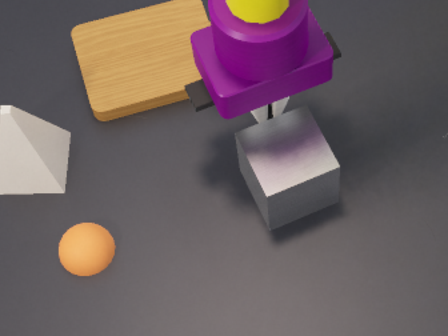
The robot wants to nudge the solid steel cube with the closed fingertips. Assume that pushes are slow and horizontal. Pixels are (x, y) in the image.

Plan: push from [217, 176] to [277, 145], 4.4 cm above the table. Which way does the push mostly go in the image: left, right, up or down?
right

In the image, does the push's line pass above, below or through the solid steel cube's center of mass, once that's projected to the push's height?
Above it

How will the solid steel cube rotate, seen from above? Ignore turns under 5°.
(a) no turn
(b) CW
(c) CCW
b
